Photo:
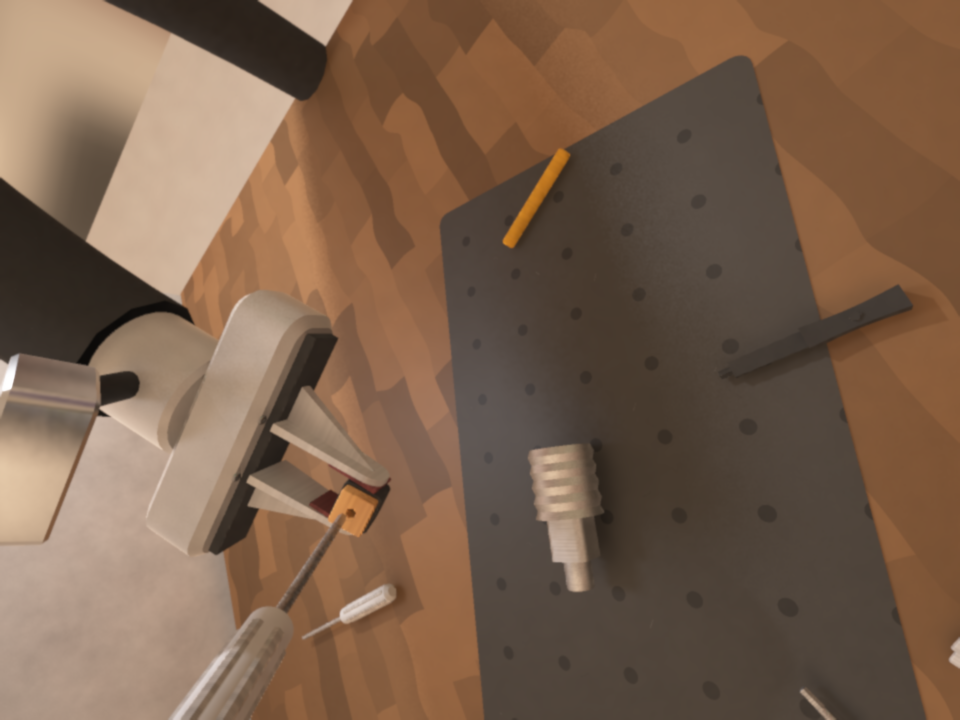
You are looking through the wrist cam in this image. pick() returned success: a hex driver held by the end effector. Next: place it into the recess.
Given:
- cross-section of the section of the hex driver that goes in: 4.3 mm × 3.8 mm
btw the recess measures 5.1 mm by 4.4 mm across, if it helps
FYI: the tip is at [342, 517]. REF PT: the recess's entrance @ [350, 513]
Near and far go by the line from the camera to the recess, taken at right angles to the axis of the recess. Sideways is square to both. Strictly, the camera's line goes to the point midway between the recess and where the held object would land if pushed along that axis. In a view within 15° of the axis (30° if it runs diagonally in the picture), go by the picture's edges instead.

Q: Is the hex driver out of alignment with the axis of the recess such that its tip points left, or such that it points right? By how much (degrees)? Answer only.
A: left, 3°
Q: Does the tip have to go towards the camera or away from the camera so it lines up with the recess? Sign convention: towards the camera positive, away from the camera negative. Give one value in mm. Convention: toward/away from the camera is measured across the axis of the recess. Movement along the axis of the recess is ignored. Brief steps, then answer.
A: Tip at [342, 517], recess at [350, 513]
Gap along the axis ≈ 7.3 mm
Pushed straight in, it lands at [347, 510]
Its miss has a component of 0.5 px towards the camera
Scale that way ≈ 1.91 px/mm
Offset = 0.5 / 1.91 = 0.3 mm
Answer: -0.3
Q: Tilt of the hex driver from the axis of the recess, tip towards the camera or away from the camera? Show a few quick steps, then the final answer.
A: Tip at [342, 517]
50 mm back along its center line: [305, 574]
If it were straight, that would be at [292, 576]
The difference has a component of 9.3 px towards the camera
At about 2.45 px/mm, that's 9.3 / 2.45 = 3.8 mm
Its back end leans asin(3.8 / 50) = 4° that way, so its tip points away from the camera
Answer: away
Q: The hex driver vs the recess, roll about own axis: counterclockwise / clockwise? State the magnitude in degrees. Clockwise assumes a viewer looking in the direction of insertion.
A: Hard to tell from this view: probably between 14° counterclockwise and 42° counterclockwise. A closer look or another angle would help.
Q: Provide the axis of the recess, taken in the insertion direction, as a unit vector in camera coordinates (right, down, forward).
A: [0.09, -0.12, 0.99]
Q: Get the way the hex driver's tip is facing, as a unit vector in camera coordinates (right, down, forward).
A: [-0.01, -0.10, 1.00]
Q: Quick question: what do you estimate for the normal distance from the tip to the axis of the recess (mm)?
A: 2.1 mm
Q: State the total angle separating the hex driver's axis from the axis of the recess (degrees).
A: 6°
